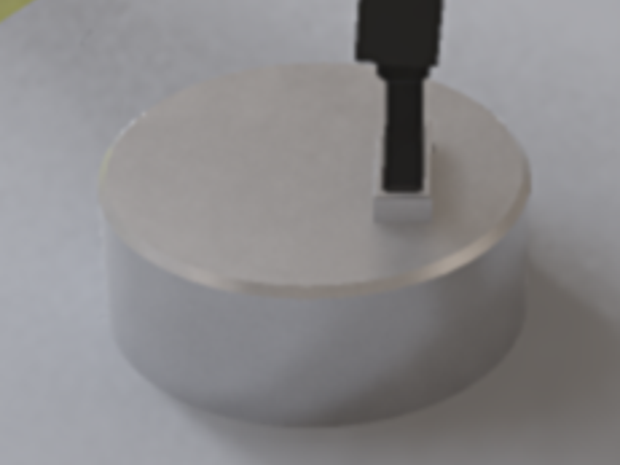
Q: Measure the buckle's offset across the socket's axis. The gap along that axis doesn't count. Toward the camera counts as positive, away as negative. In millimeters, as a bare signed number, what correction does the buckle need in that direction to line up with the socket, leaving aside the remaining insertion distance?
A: -10.7

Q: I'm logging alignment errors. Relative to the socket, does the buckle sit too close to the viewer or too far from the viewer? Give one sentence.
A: It sits too close to the viewer.
